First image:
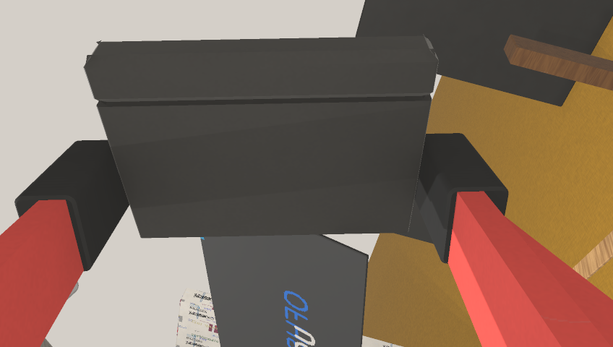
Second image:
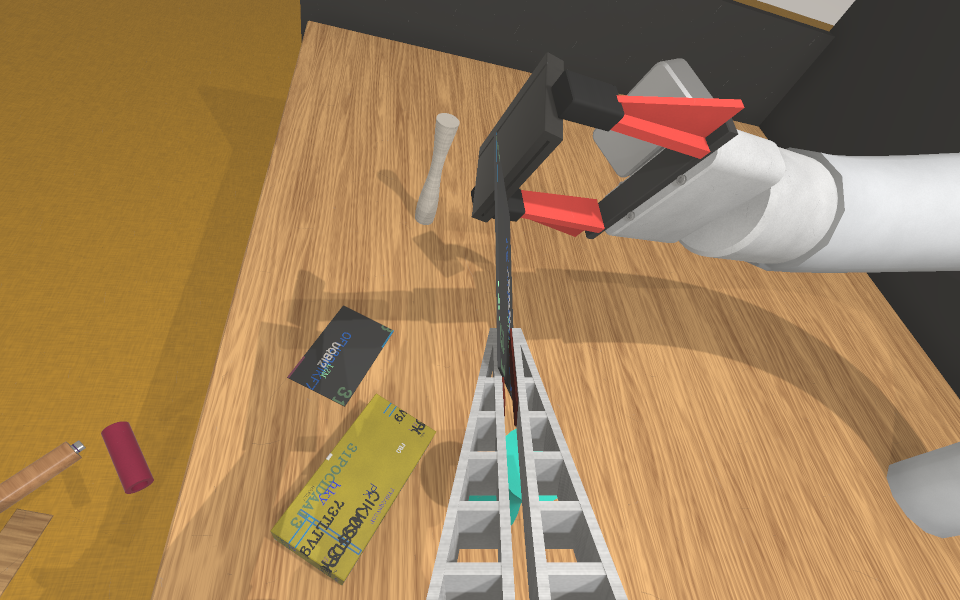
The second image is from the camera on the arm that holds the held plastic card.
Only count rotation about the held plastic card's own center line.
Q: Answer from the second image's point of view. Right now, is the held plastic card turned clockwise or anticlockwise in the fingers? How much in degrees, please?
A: Anticlockwise, 9°
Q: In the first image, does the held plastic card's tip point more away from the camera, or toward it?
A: Toward
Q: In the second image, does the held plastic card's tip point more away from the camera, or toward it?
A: Away
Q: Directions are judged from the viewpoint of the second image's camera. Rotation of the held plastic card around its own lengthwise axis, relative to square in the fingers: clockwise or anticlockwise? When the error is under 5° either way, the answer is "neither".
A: Anticlockwise
